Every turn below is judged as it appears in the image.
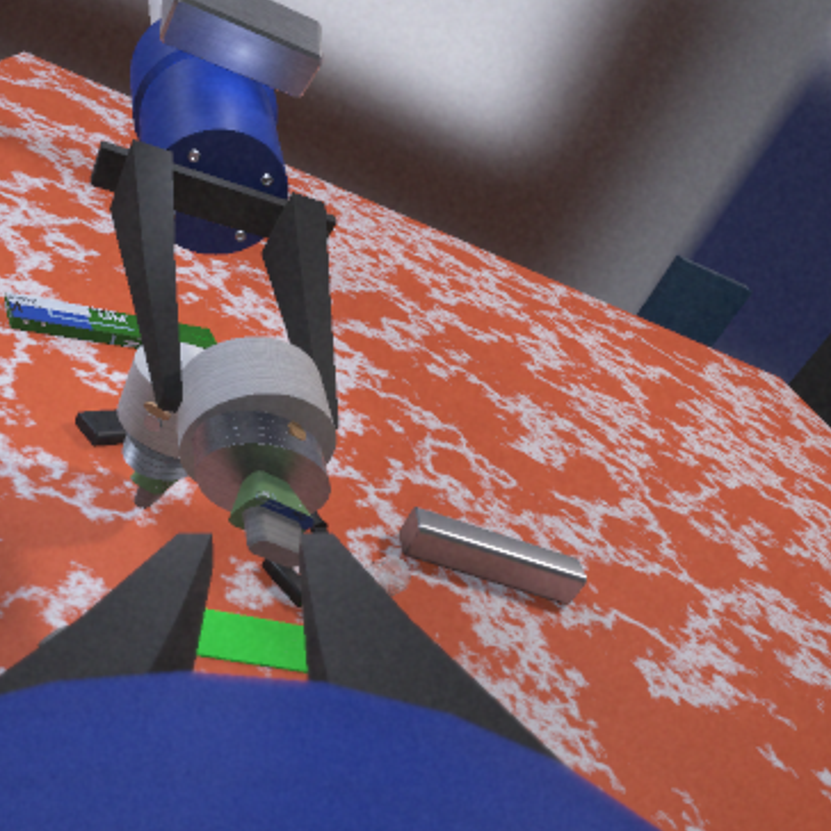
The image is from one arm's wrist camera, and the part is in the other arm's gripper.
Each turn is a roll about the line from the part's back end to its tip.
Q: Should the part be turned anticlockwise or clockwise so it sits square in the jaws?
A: Anticlockwise

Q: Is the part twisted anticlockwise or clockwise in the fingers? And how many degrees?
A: Clockwise, 19°
